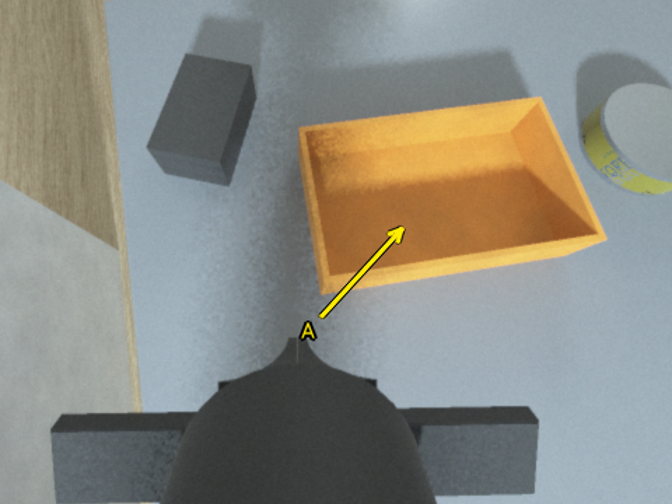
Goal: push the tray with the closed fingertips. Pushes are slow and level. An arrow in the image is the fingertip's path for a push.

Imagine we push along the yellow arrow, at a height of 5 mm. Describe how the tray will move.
It slides, and turns clockwise by about 10° (seen from above).
